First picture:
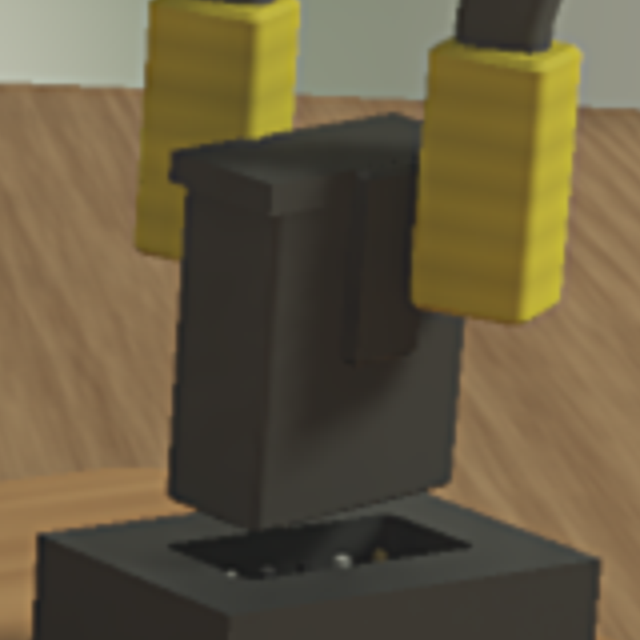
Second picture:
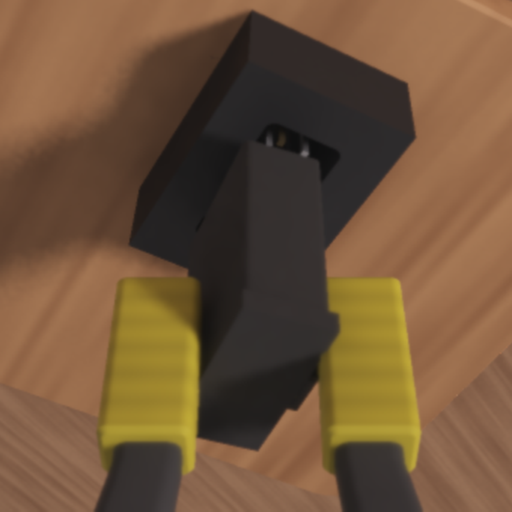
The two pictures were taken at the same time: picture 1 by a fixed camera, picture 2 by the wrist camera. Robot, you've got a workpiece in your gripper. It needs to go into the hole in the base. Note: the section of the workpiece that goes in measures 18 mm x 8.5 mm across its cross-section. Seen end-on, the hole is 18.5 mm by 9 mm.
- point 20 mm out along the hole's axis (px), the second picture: [261, 335]
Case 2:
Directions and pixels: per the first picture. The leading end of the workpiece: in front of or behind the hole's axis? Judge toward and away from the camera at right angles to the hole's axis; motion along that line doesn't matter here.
behind
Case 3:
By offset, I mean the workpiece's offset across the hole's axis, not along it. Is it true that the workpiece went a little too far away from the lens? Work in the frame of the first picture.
Yes
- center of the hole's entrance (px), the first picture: [321, 546]
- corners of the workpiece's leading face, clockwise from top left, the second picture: [245, 136], [321, 159], [258, 268], [187, 249]
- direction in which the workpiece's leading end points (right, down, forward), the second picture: [0.00, -0.61, 0.80]
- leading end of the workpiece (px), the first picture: [310, 492]
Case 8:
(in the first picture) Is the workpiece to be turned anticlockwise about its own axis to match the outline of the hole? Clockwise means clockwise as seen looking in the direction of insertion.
no
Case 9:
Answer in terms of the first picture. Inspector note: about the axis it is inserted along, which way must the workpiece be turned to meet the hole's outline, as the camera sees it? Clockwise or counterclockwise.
clockwise
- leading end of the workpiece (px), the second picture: [252, 205]
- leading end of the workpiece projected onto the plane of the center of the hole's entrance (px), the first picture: [307, 538]
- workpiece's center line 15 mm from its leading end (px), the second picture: [251, 318]
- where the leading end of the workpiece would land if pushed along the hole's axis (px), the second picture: [253, 187]
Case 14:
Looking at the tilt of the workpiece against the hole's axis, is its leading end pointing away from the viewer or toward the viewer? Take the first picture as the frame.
away
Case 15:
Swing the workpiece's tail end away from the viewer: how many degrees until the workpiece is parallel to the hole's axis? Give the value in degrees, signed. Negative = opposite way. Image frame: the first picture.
3.5
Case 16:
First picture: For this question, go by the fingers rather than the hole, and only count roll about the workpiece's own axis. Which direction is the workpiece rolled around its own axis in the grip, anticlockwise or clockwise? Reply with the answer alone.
clockwise
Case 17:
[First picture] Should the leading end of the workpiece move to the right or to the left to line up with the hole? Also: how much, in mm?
0.9 mm right
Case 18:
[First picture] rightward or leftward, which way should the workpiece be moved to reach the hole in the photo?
rightward
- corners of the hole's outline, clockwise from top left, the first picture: [160, 544], [391, 512], [480, 547], [247, 581]
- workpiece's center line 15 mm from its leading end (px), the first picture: [327, 263]
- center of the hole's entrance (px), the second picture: [266, 194]
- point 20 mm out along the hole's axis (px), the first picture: [342, 235]
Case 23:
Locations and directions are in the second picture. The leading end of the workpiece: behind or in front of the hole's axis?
in front
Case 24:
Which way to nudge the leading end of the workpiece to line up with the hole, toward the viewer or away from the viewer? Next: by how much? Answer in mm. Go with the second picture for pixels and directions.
1.0 mm away
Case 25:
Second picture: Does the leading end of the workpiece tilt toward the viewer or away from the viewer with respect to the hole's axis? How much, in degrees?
3.1° toward
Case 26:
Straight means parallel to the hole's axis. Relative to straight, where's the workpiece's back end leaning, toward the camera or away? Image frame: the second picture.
It's leaning away from the camera.
